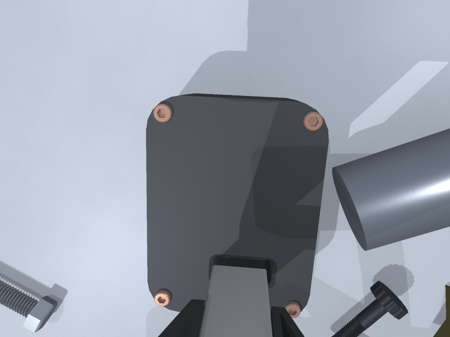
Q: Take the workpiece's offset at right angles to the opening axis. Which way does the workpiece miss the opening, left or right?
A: left

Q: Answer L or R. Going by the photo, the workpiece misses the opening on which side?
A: L

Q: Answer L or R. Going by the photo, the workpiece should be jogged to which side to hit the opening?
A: R
